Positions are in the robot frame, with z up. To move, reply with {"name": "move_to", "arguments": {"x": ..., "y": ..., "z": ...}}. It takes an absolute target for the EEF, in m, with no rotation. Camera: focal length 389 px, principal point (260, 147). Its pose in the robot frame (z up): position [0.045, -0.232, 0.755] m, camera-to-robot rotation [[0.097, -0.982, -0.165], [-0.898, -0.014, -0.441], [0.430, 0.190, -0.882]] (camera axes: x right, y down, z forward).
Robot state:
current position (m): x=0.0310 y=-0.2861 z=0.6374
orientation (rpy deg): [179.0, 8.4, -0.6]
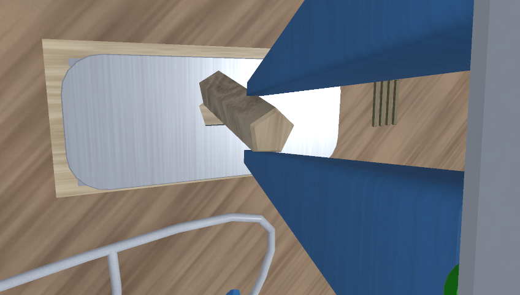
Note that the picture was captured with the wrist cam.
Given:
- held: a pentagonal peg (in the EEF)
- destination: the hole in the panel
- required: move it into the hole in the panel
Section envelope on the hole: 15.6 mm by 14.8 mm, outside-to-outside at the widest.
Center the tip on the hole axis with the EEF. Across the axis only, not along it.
{"name": "move_to", "arguments": {"x": 0.0208, "y": -0.2914, "z": 0.6374}}
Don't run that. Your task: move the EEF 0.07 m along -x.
{"name": "move_to", "arguments": {"x": -0.0390, "y": -0.2861, "z": 0.6374}}
